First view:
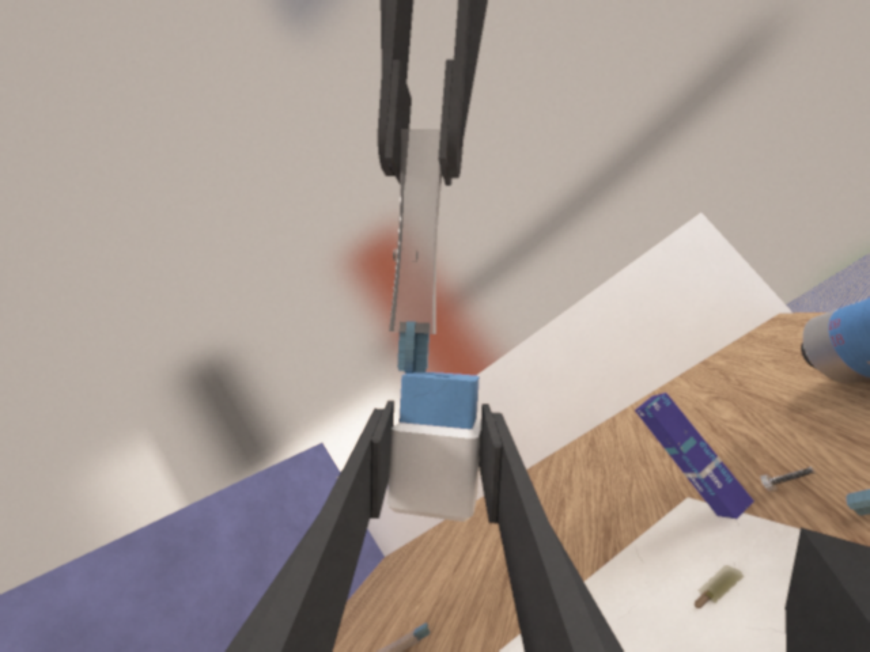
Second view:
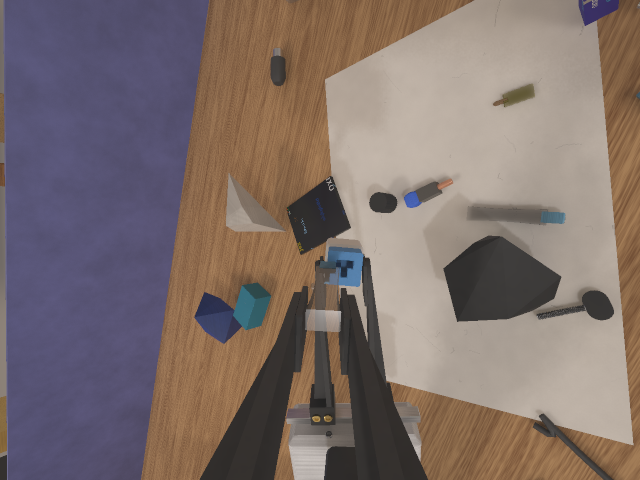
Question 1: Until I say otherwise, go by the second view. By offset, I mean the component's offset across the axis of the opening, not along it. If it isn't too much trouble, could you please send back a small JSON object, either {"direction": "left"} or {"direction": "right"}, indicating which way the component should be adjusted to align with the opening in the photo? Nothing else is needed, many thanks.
{"direction": "right"}
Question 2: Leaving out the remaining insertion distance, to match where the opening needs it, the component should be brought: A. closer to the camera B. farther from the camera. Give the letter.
B
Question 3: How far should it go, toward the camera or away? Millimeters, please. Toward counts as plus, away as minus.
-0.9 mm
